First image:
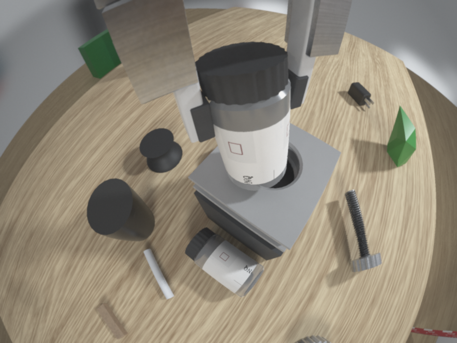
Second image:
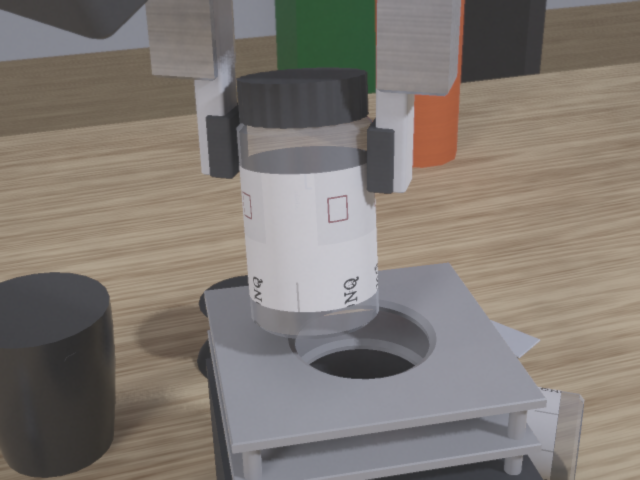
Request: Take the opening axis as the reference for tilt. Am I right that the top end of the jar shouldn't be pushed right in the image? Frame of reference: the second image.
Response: No
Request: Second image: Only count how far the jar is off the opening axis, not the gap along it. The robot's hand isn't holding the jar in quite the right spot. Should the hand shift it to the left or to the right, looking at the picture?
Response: It should shift it to the right.
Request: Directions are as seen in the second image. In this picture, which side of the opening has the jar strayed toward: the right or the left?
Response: It has strayed toward the left.
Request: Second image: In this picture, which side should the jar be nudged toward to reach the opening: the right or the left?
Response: It should be nudged toward the right.
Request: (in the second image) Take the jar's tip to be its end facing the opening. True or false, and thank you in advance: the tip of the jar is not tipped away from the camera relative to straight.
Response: True
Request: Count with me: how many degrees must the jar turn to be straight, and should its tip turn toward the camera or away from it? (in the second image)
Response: 10 degrees, away from the camera.
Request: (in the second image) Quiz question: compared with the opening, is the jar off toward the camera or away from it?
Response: Away from it
